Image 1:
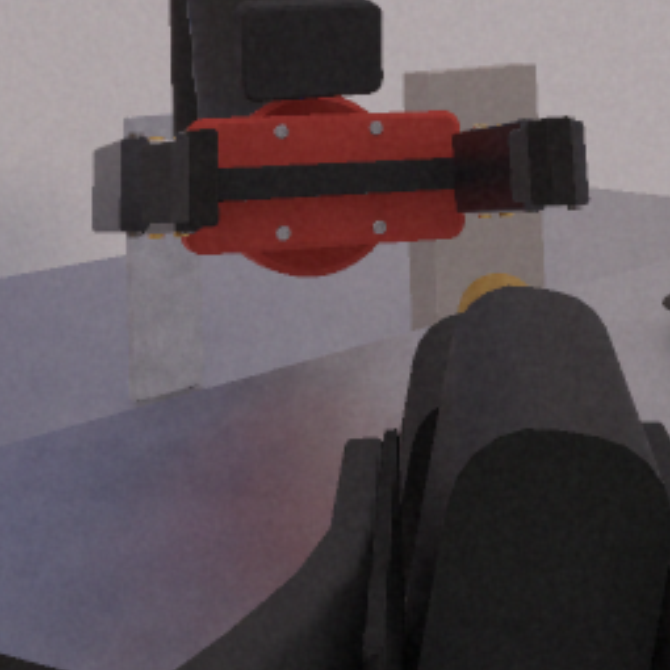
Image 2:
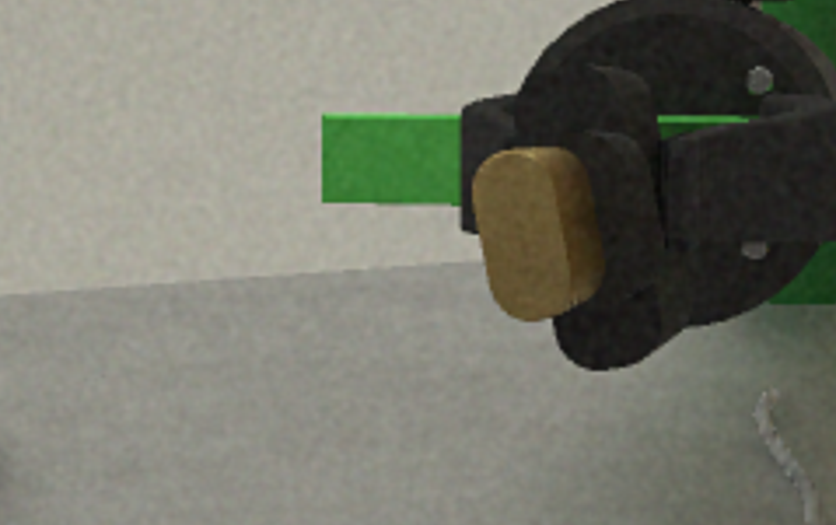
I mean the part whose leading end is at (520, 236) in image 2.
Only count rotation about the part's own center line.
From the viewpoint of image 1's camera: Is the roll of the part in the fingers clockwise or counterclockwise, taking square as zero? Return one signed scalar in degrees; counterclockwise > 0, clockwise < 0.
-12
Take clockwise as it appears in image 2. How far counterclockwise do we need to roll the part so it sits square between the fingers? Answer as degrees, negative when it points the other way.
-12
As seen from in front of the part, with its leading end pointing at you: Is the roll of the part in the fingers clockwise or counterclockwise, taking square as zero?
counterclockwise
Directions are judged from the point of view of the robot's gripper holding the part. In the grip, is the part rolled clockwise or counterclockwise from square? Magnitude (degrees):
12 deg clockwise
